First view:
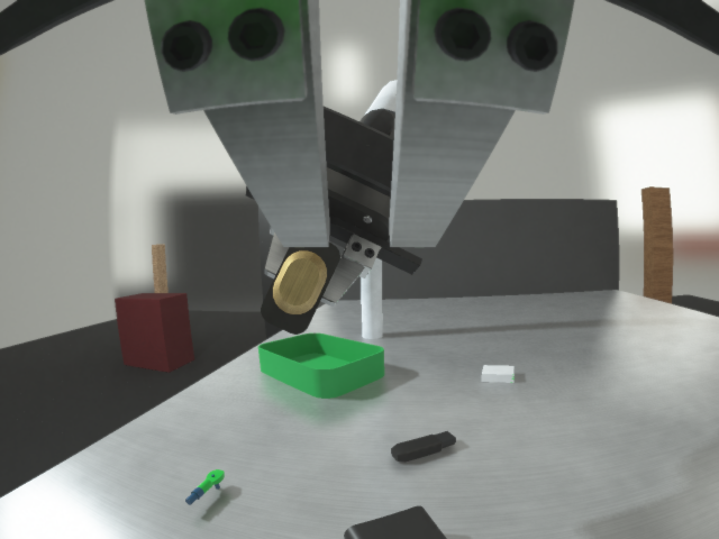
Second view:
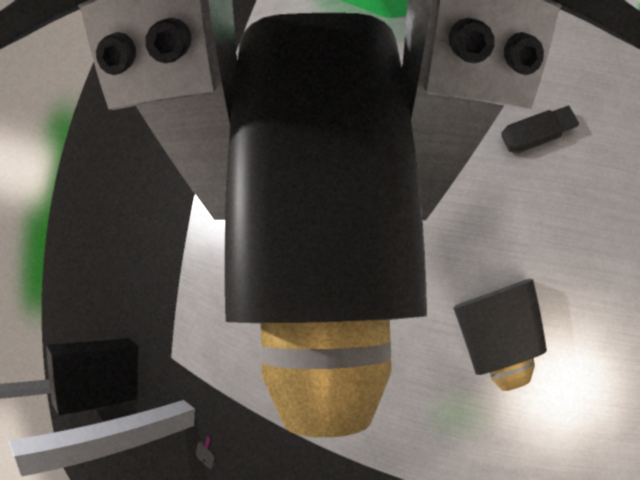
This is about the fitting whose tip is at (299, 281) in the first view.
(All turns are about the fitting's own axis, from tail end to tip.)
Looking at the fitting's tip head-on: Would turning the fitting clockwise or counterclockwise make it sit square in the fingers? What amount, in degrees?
0.0°

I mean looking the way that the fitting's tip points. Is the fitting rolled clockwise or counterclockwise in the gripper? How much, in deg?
0.0°
